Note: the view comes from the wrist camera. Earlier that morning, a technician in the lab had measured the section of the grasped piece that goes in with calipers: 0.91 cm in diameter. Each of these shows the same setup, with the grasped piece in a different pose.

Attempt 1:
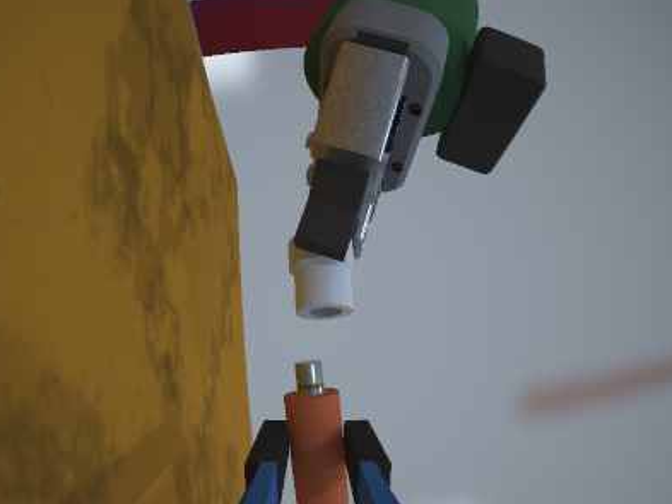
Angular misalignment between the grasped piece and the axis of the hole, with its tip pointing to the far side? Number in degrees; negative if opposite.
-15
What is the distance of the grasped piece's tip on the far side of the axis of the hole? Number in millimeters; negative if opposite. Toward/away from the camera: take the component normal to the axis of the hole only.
21

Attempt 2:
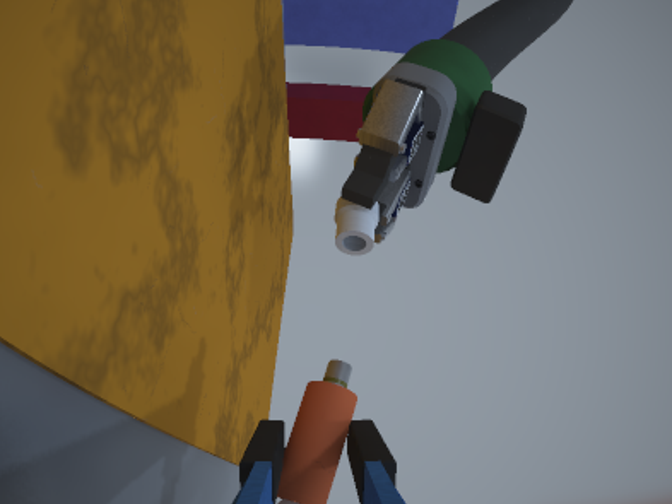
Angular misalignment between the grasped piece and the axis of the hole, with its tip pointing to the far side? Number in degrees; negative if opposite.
-1
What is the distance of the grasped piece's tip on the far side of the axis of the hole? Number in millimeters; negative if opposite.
3

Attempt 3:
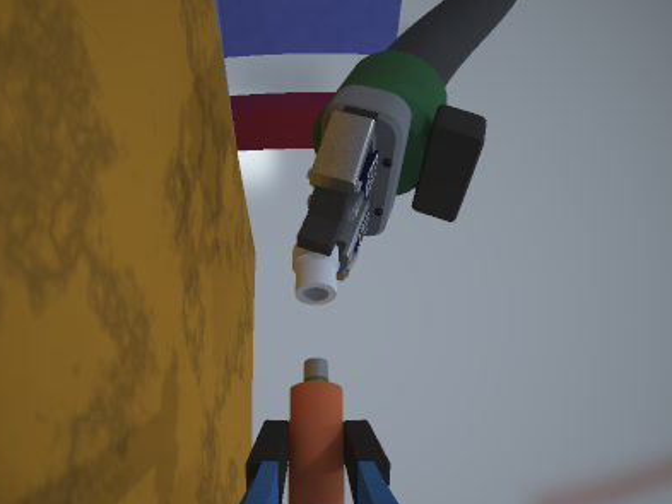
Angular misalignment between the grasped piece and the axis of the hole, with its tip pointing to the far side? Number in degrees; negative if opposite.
0
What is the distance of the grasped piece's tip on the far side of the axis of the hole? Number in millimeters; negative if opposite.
0

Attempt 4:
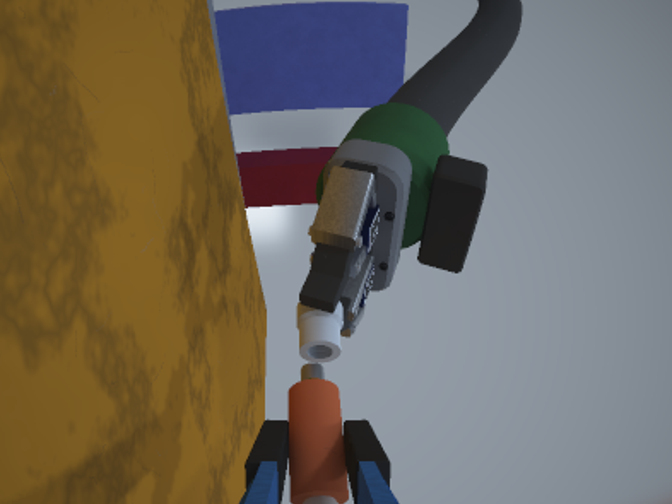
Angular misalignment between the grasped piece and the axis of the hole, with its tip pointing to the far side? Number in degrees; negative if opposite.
6
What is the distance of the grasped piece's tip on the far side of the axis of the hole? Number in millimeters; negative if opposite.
-2
